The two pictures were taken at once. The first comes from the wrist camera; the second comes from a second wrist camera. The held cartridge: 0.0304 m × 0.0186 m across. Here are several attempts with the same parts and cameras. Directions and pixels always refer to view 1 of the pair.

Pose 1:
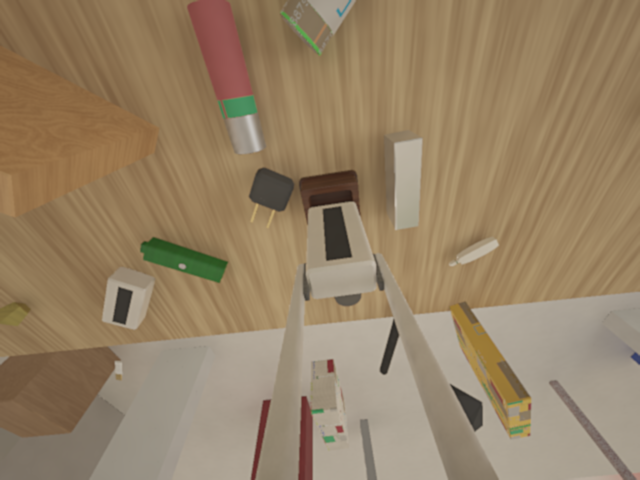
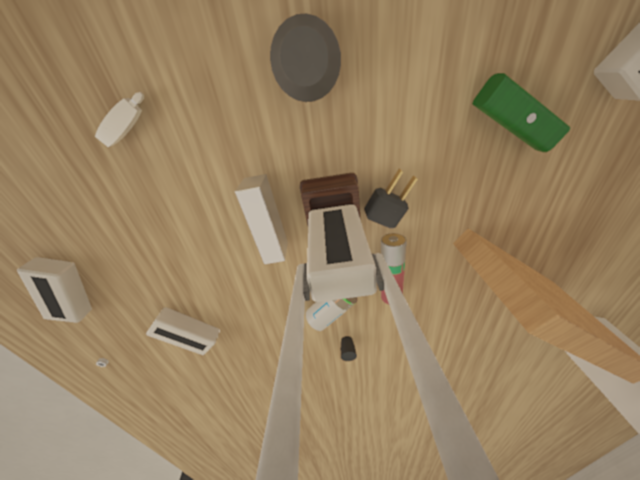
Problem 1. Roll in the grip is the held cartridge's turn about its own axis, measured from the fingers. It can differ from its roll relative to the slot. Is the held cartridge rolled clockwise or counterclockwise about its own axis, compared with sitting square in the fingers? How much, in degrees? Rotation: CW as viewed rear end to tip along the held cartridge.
0 degrees
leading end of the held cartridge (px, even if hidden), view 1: (333, 216)
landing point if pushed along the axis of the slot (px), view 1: (331, 205)
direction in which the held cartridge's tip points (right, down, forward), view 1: [-0.04, -0.56, 0.83]

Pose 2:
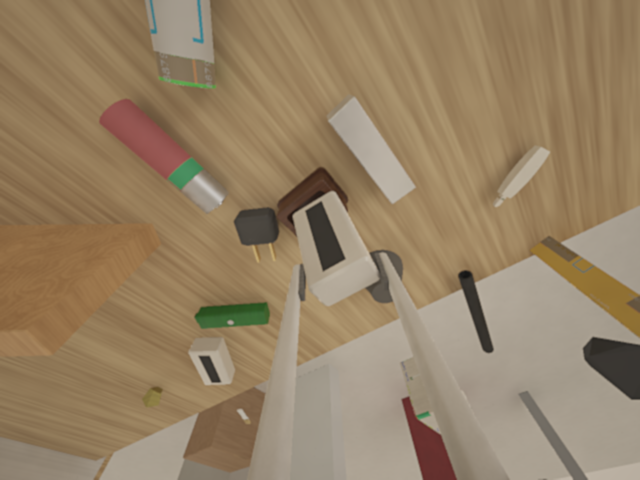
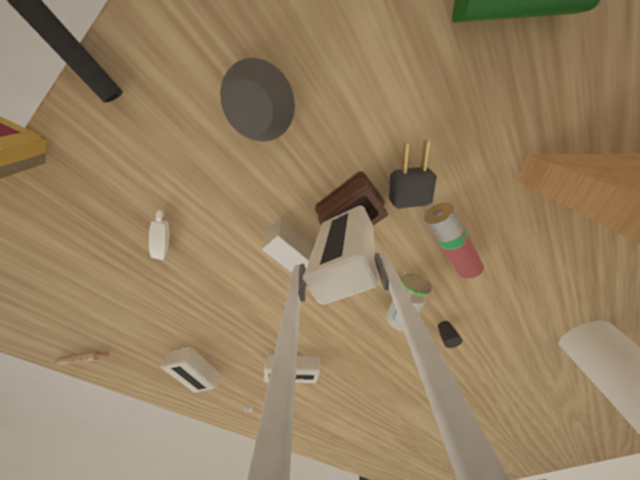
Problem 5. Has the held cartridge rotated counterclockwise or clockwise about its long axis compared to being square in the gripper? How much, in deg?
21 degrees counterclockwise
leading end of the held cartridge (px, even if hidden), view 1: (319, 212)
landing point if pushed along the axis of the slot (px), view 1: (319, 209)
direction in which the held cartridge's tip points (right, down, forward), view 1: [-0.22, -0.62, 0.75]

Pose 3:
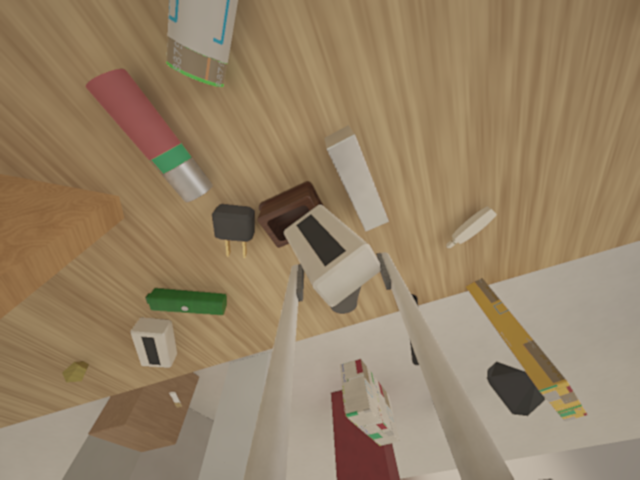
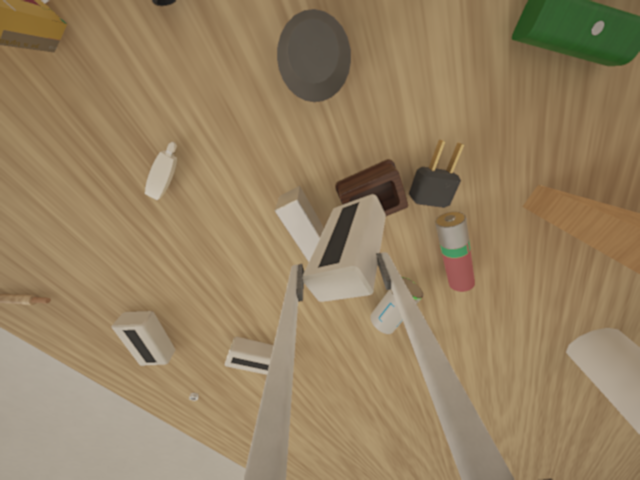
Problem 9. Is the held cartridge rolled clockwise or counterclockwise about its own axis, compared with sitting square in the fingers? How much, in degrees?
23 degrees counterclockwise
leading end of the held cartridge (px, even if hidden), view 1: (309, 227)
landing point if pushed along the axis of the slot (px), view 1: (309, 219)
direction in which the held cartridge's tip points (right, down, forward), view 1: [-0.35, -0.42, 0.84]

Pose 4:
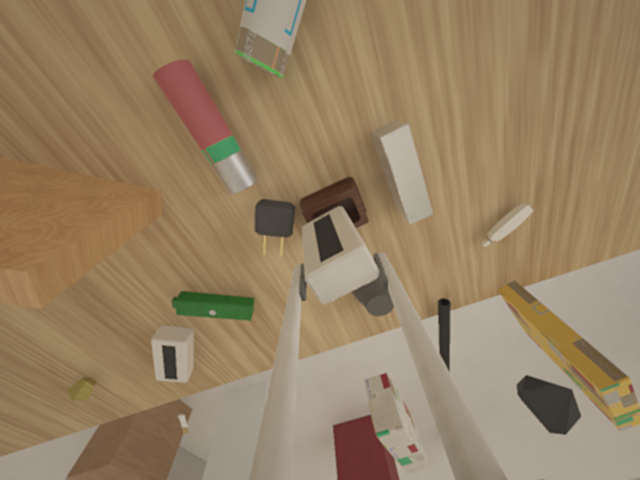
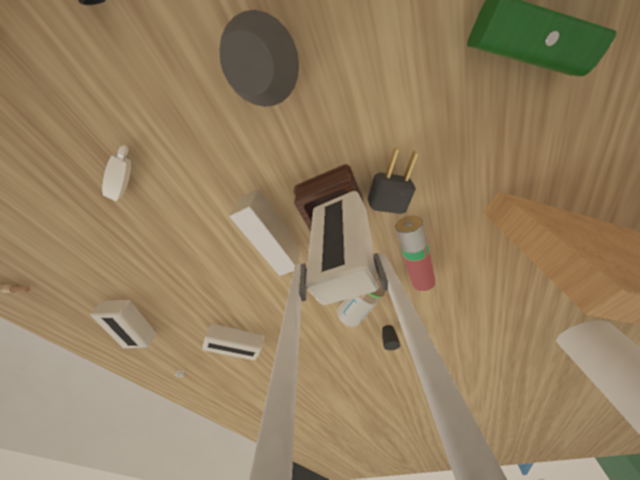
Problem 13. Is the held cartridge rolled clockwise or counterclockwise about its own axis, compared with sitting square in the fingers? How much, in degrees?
20 degrees counterclockwise
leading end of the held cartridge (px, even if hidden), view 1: (327, 227)
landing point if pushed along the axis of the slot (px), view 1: (326, 222)
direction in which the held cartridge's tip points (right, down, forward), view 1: [-0.11, -0.42, 0.90]

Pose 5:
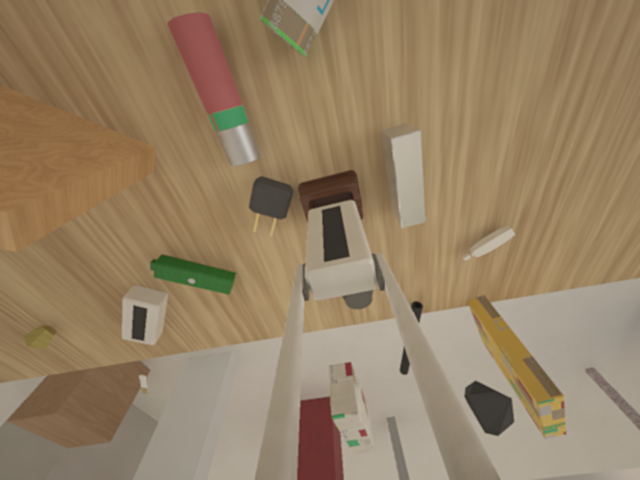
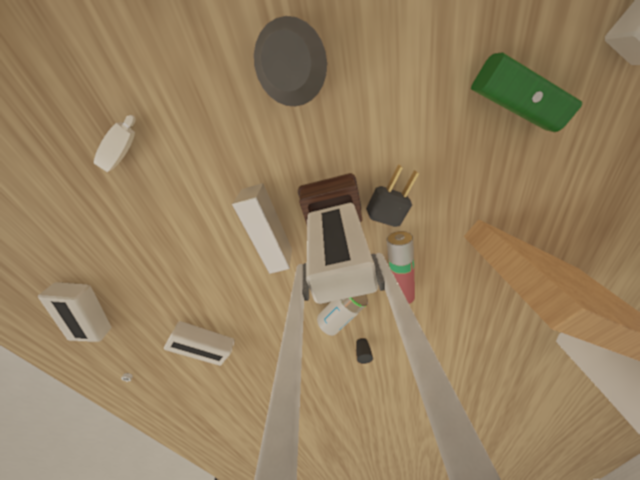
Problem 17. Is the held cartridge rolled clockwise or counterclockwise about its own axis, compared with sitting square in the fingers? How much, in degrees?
6 degrees counterclockwise
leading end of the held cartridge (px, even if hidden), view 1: (333, 216)
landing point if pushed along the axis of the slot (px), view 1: (332, 208)
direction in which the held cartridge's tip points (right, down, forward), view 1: [-0.04, -0.56, 0.83]
